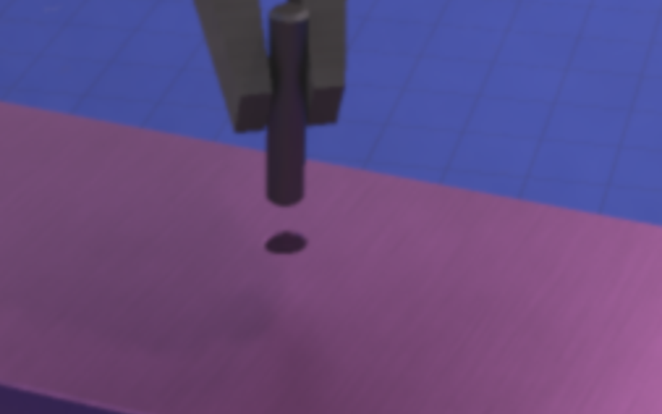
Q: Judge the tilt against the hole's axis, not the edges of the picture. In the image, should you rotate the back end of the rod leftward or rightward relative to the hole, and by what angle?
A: Leftward, 3°

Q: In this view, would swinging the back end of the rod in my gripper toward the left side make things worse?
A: No

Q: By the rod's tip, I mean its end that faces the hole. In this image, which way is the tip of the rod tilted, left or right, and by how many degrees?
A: Left, 3 degrees

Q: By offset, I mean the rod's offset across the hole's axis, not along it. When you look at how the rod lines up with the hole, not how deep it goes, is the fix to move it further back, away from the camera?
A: Yes

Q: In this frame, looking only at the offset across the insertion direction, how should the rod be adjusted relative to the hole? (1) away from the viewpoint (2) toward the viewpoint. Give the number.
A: 1
